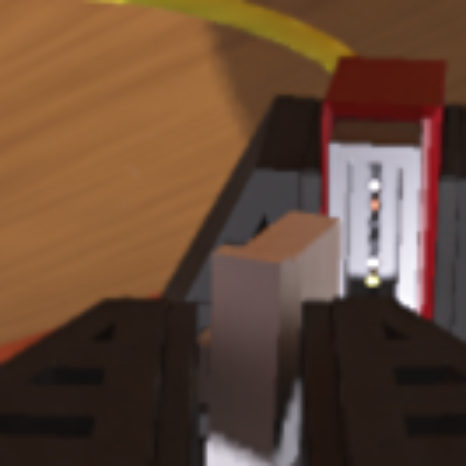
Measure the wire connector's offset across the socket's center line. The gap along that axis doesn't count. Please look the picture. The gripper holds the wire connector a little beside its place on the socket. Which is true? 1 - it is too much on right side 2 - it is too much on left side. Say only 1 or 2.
2
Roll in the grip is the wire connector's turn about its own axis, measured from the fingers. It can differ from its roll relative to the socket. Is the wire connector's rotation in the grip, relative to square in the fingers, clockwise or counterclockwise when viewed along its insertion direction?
Clockwise
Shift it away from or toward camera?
Away
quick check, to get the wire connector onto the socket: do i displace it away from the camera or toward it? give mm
away from the camera, 3.9 mm
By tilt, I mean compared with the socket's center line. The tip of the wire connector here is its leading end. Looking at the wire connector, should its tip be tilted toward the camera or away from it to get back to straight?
toward
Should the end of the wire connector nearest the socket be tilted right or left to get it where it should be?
left
